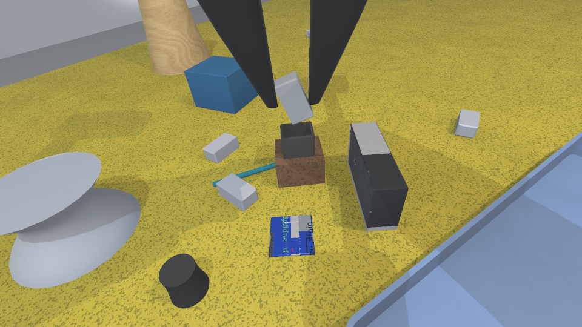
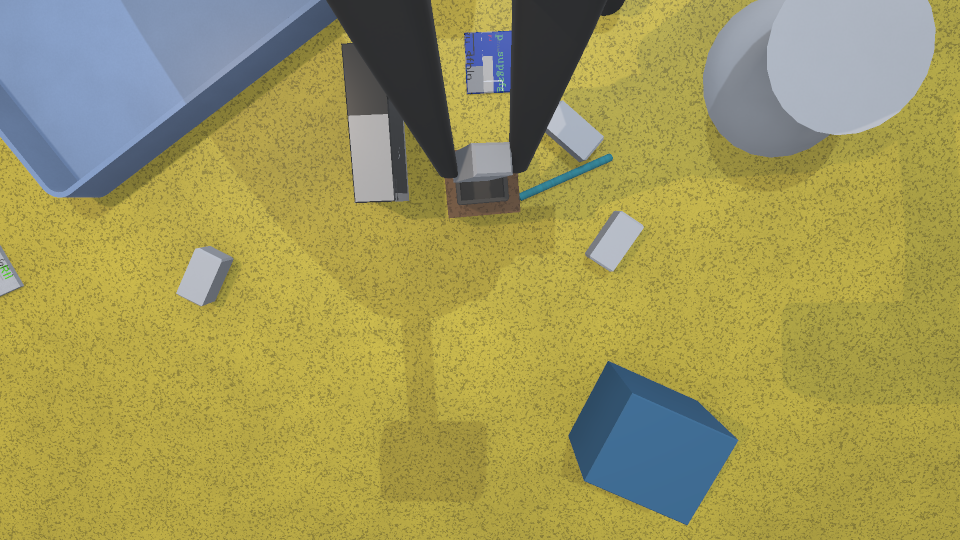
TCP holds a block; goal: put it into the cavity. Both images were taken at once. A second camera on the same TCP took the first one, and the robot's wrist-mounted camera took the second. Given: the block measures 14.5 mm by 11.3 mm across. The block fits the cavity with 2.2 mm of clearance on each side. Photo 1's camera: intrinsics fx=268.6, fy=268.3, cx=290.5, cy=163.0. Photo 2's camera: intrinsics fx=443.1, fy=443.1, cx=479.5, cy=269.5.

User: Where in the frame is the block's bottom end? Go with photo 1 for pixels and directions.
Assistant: [302, 116]

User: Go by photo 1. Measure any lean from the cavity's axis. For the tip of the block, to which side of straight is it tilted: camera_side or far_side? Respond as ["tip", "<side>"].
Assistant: ["tip", "far_side"]

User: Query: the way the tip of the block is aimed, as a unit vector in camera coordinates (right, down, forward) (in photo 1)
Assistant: [0.40, 0.68, 0.61]

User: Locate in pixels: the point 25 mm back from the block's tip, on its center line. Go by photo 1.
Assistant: [286, 83]

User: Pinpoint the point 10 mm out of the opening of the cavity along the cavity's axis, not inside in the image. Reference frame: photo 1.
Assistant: [295, 117]

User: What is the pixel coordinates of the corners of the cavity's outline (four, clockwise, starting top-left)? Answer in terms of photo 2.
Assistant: [457, 163], [501, 159], [504, 196], [461, 200]

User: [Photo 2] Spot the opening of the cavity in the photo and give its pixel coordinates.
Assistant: [481, 180]

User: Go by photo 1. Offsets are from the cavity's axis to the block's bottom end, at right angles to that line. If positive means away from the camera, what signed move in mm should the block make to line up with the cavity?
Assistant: +4.8 mm

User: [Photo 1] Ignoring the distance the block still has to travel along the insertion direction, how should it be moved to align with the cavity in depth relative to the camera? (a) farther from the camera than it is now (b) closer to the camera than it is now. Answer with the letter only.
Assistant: a

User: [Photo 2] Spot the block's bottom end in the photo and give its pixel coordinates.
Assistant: [469, 167]

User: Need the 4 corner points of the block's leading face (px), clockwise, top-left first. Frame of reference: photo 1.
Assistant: [293, 116], [311, 109], [312, 117], [294, 124]

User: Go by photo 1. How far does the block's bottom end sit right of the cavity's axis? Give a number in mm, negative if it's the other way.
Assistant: +4.7

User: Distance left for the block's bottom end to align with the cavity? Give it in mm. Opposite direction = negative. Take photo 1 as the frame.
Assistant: +4.7

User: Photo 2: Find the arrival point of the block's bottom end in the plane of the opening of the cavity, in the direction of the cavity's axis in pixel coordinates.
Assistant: [470, 169]

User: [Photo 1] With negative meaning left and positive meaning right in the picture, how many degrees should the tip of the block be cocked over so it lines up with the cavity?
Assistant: -19°

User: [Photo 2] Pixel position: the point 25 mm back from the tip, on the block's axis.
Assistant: [490, 160]

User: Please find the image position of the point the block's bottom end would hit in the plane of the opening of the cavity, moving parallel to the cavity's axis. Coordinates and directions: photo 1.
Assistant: [303, 133]

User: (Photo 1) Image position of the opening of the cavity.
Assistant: [296, 129]

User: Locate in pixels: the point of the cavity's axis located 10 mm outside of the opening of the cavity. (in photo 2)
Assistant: [481, 179]

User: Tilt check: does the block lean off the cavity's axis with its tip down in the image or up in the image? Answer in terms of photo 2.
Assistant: Down

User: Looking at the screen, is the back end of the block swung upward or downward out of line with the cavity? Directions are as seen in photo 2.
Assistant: upward

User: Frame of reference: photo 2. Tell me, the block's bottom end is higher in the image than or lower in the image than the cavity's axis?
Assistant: Higher

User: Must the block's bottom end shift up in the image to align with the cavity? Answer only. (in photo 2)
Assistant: No
